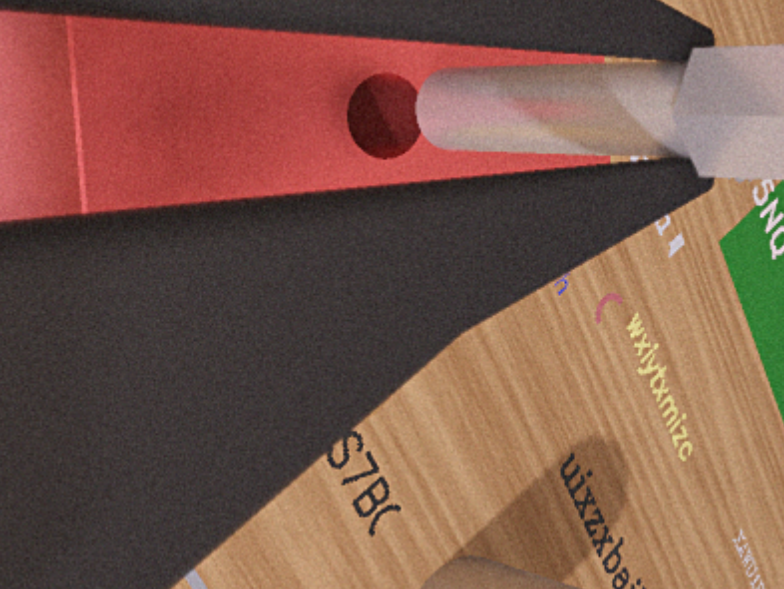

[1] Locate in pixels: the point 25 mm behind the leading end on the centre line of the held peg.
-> (567, 109)
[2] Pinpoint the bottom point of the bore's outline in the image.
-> (386, 159)
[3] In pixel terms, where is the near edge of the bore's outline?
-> (347, 115)
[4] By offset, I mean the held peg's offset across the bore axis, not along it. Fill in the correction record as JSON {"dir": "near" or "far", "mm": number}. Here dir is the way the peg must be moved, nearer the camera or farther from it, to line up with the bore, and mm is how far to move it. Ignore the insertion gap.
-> {"dir": "near", "mm": 4.3}
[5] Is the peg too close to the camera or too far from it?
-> Too far
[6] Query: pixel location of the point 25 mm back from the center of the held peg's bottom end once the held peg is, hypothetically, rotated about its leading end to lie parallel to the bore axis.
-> (567, 109)
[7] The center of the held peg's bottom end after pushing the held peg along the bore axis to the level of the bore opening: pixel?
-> (412, 108)
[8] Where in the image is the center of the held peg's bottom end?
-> (447, 108)
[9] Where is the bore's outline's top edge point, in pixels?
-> (387, 72)
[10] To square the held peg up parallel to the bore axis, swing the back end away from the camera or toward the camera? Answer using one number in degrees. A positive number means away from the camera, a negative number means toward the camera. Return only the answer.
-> 0.0
